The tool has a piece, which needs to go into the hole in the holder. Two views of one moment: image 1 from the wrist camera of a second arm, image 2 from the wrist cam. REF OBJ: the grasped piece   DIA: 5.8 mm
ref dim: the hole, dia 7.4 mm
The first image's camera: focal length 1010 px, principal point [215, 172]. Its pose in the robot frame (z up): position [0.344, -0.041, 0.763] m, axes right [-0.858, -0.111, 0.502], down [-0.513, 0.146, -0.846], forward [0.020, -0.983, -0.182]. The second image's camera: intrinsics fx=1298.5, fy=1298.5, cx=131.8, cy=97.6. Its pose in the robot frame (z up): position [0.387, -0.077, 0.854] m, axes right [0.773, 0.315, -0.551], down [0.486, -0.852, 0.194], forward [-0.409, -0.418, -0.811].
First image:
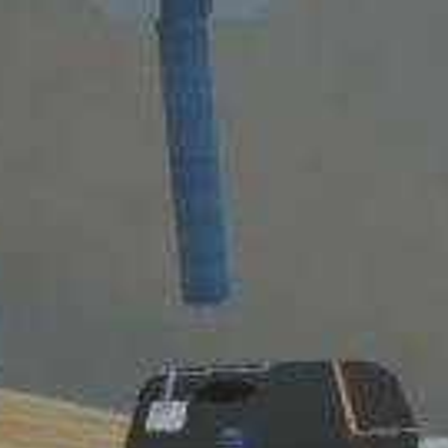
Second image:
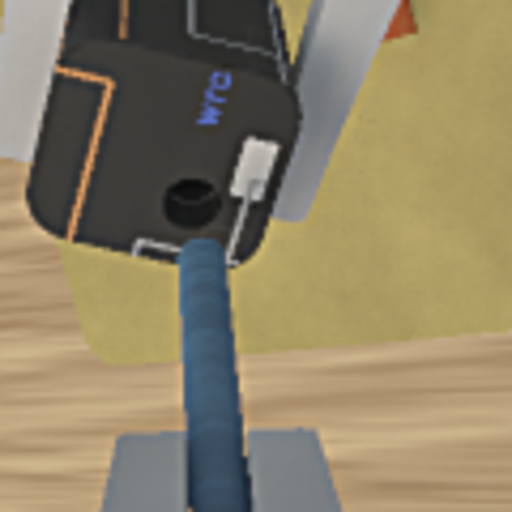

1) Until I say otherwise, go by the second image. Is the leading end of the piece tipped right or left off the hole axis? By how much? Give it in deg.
1° left
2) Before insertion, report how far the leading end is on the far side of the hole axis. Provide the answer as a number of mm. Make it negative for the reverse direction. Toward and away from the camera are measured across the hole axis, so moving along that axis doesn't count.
1.0
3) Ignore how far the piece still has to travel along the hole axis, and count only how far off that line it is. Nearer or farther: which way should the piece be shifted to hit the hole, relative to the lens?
Nearer
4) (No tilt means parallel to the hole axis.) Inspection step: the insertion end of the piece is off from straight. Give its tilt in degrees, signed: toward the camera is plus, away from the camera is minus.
2°
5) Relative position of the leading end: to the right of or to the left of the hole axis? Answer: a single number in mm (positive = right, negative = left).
1.0
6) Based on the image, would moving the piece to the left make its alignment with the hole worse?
No
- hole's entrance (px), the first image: [223, 390]
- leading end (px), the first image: [207, 299]
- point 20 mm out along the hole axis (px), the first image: [212, 224]
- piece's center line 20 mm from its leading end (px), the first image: [191, 129]
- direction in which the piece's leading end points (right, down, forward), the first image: [0.09, 0.99, 0.11]
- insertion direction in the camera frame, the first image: [0.06, 0.99, 0.14]
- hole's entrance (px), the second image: [192, 204]
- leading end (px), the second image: [201, 258]
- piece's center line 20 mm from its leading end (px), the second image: [209, 367]
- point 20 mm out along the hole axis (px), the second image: [194, 294]
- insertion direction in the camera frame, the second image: [0.03, -0.43, 0.90]
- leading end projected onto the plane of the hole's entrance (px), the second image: [200, 211]
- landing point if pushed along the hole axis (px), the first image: [212, 389]
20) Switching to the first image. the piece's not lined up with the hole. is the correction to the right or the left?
to the right
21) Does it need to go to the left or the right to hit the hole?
right
